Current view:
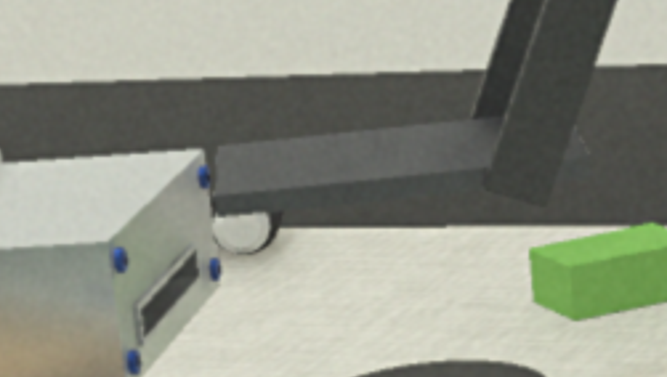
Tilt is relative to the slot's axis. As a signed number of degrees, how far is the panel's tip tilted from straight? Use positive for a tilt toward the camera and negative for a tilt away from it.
+12°
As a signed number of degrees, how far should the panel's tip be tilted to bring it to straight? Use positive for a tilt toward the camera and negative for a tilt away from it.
-12°
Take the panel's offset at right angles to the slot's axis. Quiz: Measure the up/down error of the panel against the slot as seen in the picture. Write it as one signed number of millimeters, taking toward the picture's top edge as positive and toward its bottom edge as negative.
+24 mm
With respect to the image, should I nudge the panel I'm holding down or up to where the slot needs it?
down
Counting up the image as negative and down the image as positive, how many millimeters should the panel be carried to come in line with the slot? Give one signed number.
+24 mm
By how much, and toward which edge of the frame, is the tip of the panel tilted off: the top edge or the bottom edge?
2° toward the bottom edge
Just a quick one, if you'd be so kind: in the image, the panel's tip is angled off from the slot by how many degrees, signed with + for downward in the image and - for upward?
+2°
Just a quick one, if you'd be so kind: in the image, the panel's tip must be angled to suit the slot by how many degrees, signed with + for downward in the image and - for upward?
-2°
